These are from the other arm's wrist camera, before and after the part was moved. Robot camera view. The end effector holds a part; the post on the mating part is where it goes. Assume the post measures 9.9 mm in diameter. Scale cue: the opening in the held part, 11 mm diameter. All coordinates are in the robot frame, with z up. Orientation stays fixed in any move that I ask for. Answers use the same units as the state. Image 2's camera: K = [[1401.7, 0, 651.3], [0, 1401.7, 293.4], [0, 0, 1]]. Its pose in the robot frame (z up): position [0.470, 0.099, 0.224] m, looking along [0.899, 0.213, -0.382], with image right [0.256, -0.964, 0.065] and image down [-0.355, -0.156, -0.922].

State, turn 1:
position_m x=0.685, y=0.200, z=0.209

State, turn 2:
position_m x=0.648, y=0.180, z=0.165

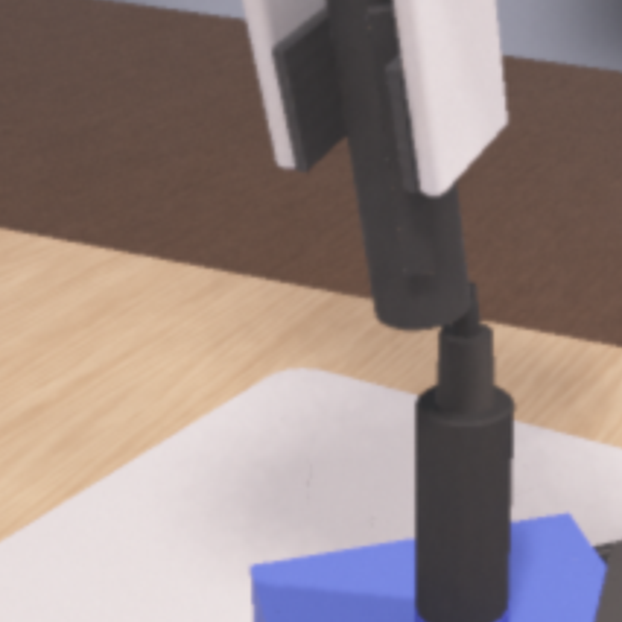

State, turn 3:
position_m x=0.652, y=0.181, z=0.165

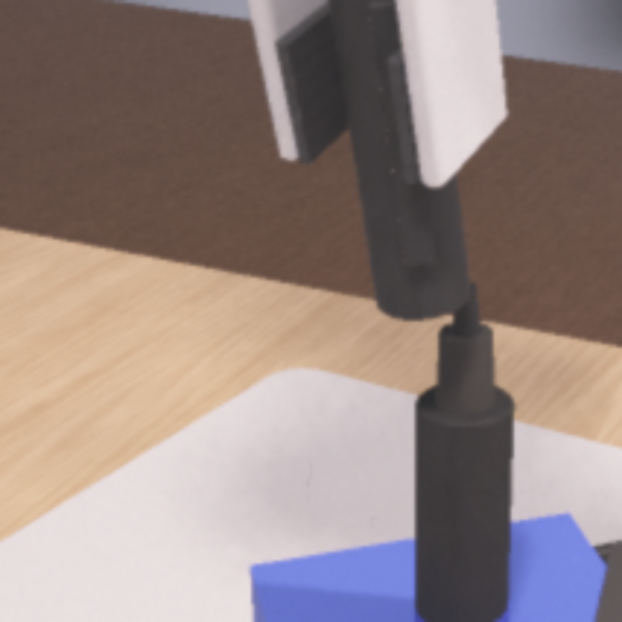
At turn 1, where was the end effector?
x=0.685, y=0.200, z=0.209
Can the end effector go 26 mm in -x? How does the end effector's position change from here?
x=-0.026, y=0.000, z=0.000
